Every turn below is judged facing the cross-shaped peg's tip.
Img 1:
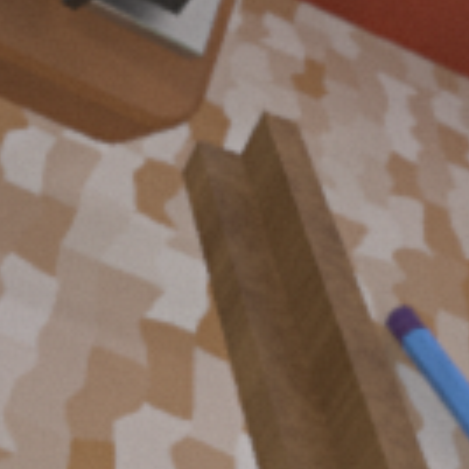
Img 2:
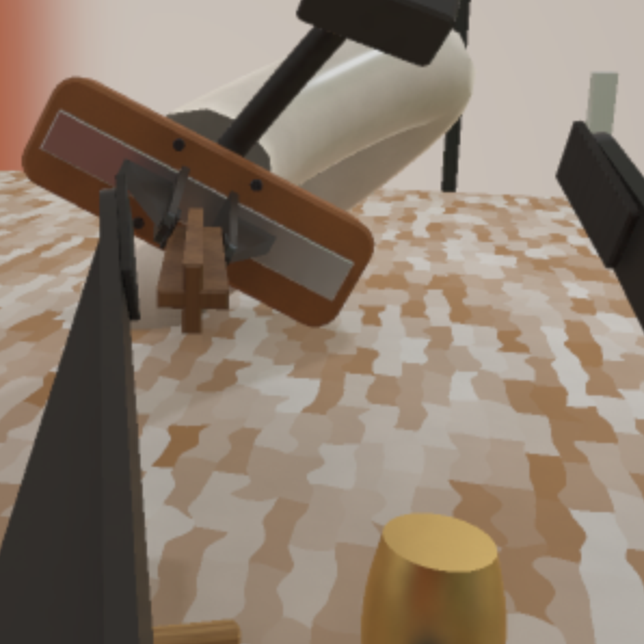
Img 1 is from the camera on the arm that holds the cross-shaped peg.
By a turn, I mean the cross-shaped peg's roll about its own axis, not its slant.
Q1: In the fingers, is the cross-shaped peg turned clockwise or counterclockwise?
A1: counterclockwise

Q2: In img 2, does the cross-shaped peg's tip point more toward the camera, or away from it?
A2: toward
